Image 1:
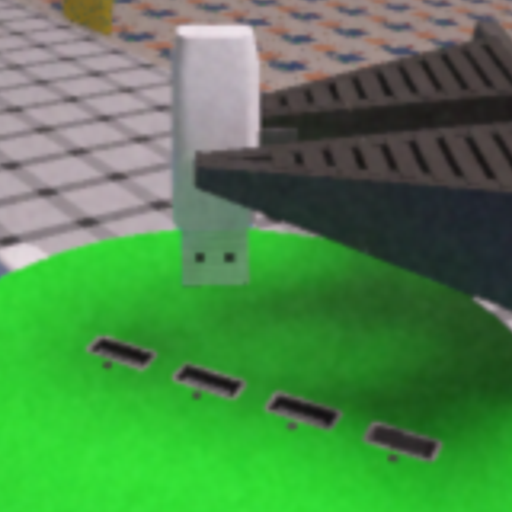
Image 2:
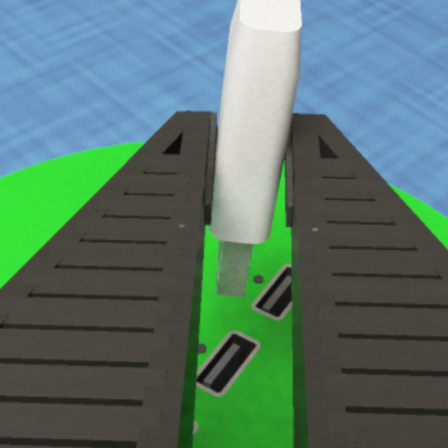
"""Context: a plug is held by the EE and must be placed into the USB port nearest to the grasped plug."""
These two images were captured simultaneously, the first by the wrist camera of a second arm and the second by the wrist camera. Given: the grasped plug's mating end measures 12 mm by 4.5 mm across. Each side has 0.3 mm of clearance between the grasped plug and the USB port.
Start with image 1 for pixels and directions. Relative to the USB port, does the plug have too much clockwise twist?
No.
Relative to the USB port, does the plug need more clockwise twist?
Yes.
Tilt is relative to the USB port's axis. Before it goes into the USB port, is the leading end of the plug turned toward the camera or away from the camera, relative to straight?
toward
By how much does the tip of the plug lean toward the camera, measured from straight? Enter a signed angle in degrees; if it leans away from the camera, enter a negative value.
5°
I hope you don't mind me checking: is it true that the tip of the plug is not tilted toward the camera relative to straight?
No
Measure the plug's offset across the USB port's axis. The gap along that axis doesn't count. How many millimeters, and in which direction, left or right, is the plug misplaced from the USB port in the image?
0.7 mm, right
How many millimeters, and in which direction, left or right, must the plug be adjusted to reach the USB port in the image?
0.7 mm, left
